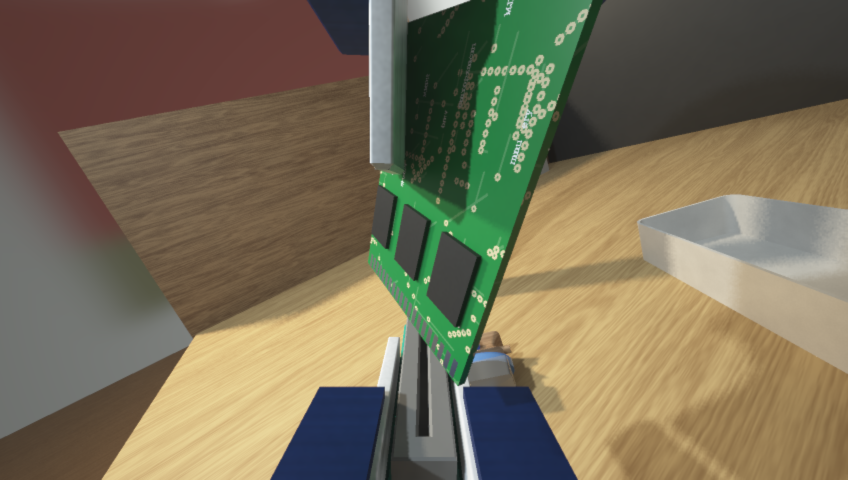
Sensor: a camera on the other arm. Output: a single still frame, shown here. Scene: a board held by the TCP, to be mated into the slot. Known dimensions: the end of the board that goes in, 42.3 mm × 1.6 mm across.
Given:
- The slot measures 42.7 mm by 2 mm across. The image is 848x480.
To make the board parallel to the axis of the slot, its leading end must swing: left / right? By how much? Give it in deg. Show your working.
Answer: Leading end at (404,308)
50 mm back along its center line: (459,51)
If it were straight, that would be at (399,57)
The difference has a component of 57.4 px right
At about 5.91 px/mm, that's 57.4 / 5.91 = 9.7 mm
Its back end leans asin(9.7 / 50) = 11° that way, so its leading end points left
=> 11° right
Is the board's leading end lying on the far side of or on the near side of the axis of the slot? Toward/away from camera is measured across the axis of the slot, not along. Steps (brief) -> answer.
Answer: Leading end at (404,308), slot at (423,356)
Gap along the axis ≈ 15.5 mm
Pushed straight in, it lands at (405,367)
Its miss has a component of 10.9 px to the near side
Scale that way ≈ 2.72 px/mm
Offset = 10.9 / 2.72 = 4.0 mm
=> Near side
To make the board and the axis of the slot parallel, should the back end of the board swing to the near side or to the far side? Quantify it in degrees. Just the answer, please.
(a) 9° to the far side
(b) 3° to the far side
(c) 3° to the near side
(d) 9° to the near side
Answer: a
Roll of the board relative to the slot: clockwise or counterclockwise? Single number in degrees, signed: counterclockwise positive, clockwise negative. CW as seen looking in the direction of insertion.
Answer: 32
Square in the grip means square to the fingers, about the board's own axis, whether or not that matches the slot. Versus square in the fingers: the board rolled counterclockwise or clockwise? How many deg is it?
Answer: 31° counterclockwise
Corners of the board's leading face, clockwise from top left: (367,263), (373,263), (463,383), (456,386)
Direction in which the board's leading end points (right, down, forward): [-0.20, 0.90, 0.38]
